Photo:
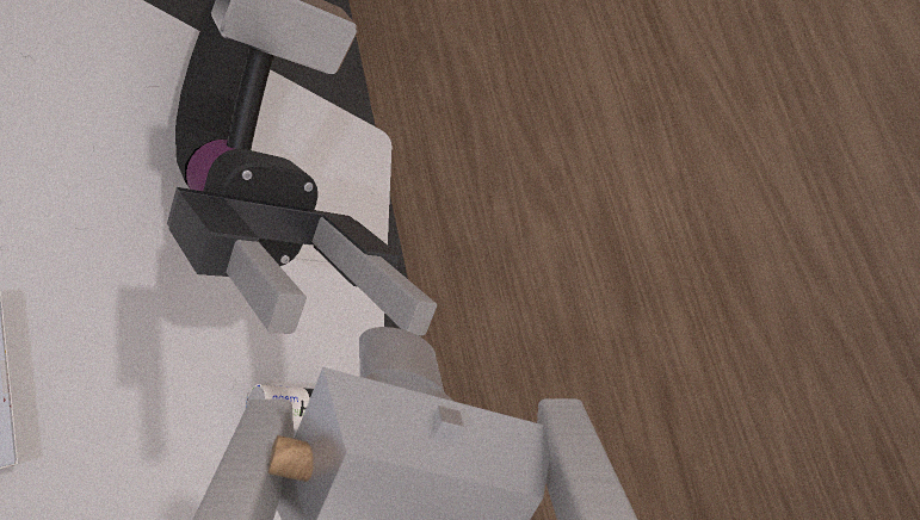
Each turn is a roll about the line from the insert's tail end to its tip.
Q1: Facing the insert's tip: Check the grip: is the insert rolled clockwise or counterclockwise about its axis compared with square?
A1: Counterclockwise
